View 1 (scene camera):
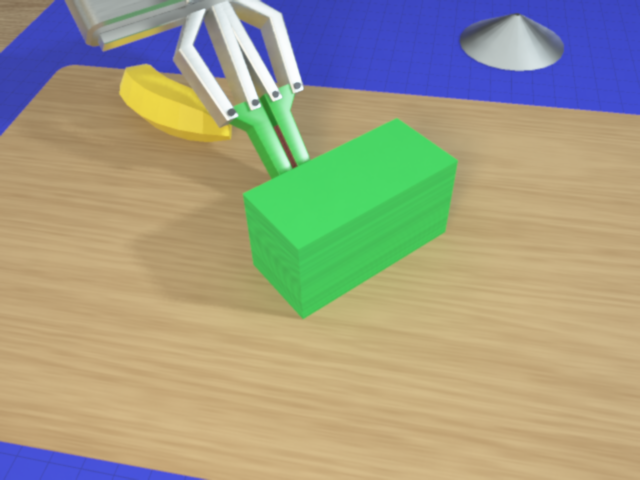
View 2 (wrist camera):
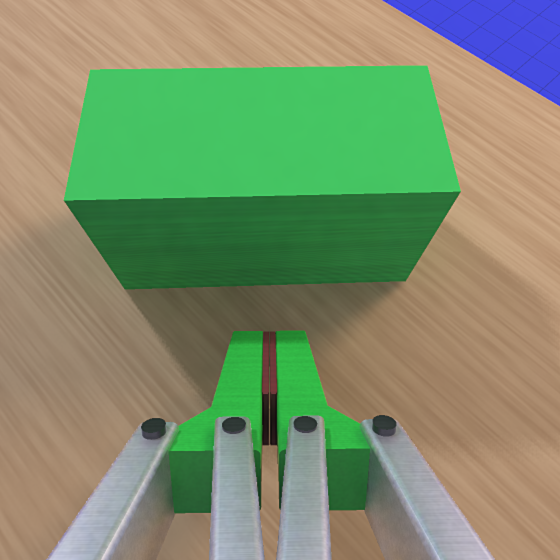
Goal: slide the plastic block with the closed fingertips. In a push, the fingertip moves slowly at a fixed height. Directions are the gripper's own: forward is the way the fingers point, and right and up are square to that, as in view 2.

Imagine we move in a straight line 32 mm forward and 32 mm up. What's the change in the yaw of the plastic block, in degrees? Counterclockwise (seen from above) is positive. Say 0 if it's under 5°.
0
